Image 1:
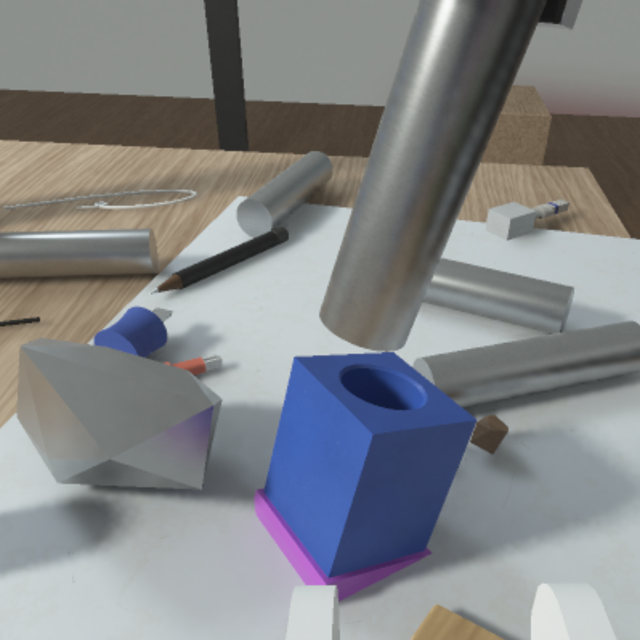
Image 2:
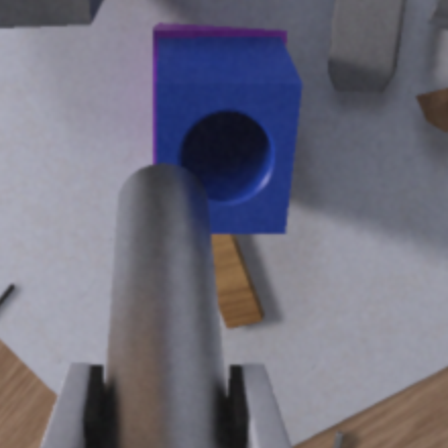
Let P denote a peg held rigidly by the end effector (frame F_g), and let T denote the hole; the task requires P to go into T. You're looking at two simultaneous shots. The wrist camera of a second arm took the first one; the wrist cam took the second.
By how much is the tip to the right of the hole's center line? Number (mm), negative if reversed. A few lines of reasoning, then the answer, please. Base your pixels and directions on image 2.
Tip at [162, 206], hole at [226, 159]
Gap along the axis ≈ 22.6 mm
Pushed straight in, it lands at [163, 175]
Its miss has a component of 64.0 px to the left
Scale that way ≈ 3.43 px/mm
Offset = 64.0 / 3.43 = 18.7 mm
Answer: -18.7

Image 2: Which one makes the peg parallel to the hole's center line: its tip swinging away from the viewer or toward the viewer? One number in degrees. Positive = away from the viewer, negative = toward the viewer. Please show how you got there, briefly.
If it were straight, the peg would be seen about 23° from end-on
It's seen about 29° from end-on
Its back end leans 29 - 23 = 6° away from the viewer, so its tip points toward the viewer
Answer: 6

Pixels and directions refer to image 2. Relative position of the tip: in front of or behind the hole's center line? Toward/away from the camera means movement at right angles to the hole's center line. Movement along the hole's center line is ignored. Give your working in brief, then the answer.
Image 2: tip at [162, 206], hole at [226, 159]
Image 1: tip at [363, 326], hole at [383, 386]
Let g be the gap along the axis, d the offset away from image 2's camera, and s the offset to the right in image 2
s ≈ -18.7 mm
In image 2 it looks 8.6 mm out along the axis: 0.35 g + 0.93 d + 0.1 s = 8.6
In image 1 it looks 13.7 mm out along the axis: 0.91 g - 0.28 d + 0.32 s = 13.7
Solving: g = 22.5 mm, d = 2.8 mm
Answer: behind
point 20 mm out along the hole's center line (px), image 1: [401, 326]
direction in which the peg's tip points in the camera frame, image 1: [-0.32, 0.78, 0.55]
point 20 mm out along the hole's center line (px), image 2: [230, 185]
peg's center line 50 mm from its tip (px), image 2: [164, 315]
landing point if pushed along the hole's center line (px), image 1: [343, 398]

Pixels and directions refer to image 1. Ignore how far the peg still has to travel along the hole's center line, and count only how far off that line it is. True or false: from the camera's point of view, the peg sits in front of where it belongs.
True
